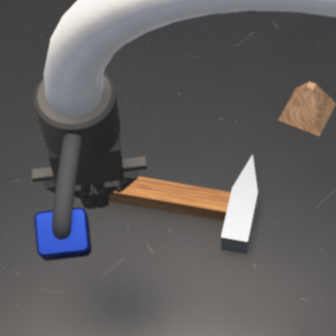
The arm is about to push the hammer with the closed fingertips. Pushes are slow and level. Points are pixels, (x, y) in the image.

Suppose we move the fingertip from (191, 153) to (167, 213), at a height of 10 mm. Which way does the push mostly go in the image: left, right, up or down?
down

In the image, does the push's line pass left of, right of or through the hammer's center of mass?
Left of it

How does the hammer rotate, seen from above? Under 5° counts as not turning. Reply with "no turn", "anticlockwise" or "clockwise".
anticlockwise
